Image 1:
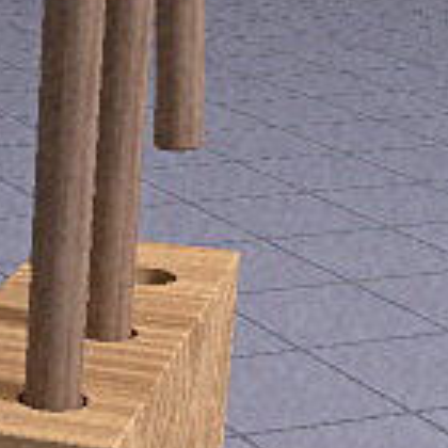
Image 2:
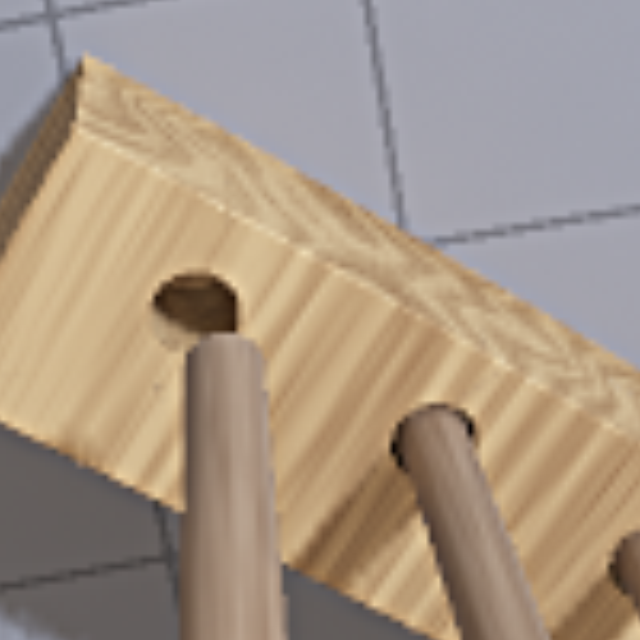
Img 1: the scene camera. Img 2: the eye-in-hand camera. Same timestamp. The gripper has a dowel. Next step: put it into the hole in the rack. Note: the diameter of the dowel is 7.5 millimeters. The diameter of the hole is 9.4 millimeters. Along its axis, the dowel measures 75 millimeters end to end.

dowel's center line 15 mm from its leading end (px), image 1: (179, 49)

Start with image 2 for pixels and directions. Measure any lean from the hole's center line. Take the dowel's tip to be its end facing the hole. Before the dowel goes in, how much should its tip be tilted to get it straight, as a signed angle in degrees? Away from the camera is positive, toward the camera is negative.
+3°
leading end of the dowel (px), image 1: (178, 147)
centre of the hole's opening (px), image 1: (147, 276)
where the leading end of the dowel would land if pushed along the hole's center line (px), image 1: (168, 279)
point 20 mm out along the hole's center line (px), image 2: (202, 390)

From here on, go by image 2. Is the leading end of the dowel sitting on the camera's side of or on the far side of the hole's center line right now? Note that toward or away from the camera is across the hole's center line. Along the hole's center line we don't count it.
camera's side
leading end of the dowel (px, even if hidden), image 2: (224, 367)
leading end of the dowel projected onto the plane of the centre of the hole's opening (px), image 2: (214, 288)
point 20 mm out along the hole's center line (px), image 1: (156, 153)
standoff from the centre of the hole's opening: 21 mm
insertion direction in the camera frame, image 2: [-0.05, -0.49, 0.87]
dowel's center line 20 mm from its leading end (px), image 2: (227, 471)
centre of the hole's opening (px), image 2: (195, 314)

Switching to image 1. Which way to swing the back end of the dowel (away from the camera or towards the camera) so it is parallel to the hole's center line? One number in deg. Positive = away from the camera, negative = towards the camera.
-1
